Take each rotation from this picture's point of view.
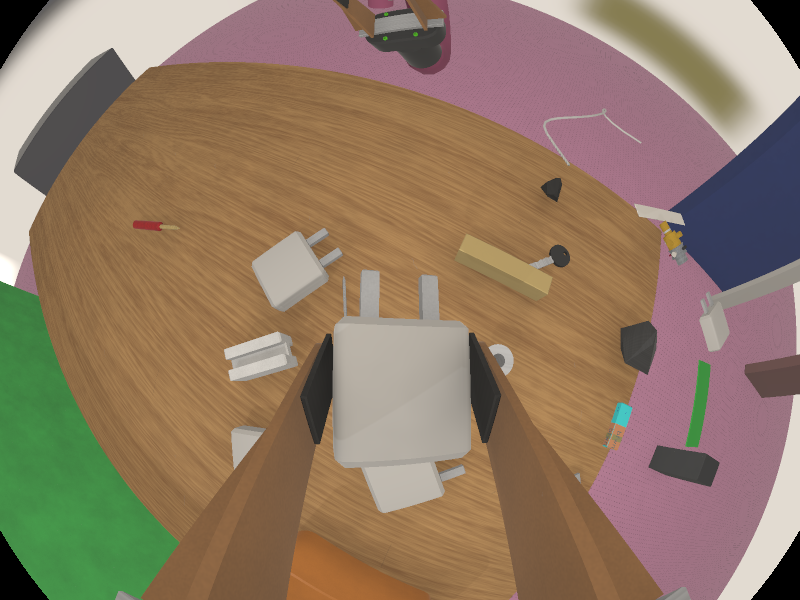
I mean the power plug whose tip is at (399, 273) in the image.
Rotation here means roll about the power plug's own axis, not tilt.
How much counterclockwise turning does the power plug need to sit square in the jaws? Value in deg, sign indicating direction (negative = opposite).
15
